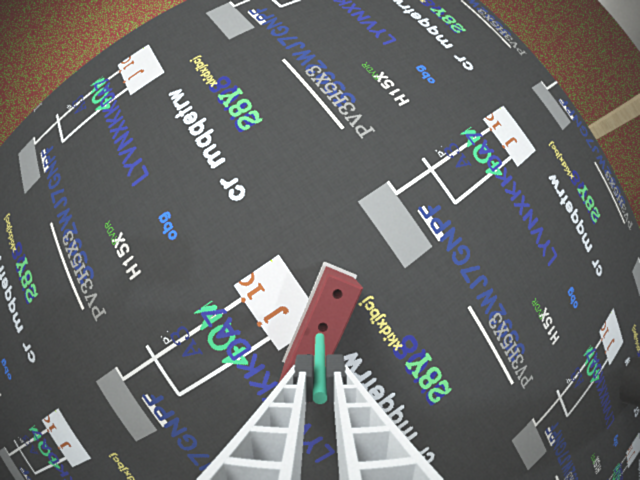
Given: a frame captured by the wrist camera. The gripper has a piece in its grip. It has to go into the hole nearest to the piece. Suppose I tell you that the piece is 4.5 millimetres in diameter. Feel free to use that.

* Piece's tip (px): [319, 337]
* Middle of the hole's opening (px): [322, 327]
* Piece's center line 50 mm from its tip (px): [319, 380]
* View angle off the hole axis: 16.5°
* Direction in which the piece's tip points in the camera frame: [0.00, 0.00, 1.00]
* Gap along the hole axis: 16 mm
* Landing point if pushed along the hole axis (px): [319, 328]
